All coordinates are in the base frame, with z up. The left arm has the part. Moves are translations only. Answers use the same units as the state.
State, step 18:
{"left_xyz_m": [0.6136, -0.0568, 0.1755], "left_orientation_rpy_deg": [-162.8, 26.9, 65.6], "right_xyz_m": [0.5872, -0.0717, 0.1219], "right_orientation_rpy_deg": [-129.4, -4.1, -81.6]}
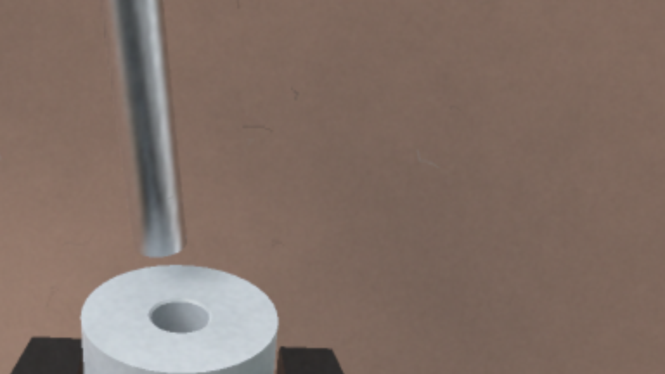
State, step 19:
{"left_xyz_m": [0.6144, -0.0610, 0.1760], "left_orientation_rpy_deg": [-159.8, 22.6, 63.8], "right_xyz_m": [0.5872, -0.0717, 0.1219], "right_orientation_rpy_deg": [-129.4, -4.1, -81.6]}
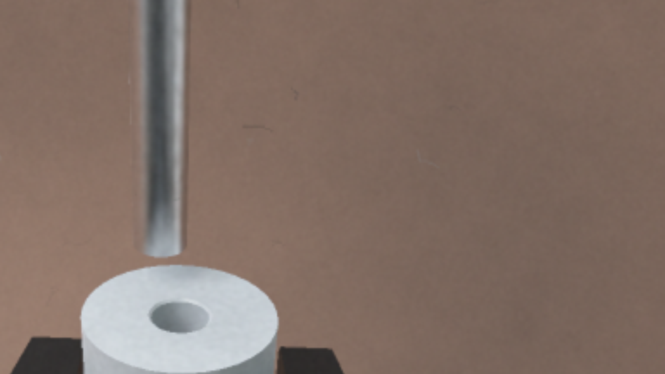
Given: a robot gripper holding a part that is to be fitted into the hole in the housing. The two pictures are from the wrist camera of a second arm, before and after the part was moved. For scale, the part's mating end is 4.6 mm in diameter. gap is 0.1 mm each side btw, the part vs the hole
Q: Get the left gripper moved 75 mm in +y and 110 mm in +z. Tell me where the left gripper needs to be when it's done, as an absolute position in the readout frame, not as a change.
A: [0.6144, 0.0140, 0.2860]

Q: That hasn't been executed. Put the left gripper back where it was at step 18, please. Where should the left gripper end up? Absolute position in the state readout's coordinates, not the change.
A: [0.6136, -0.0568, 0.1755]
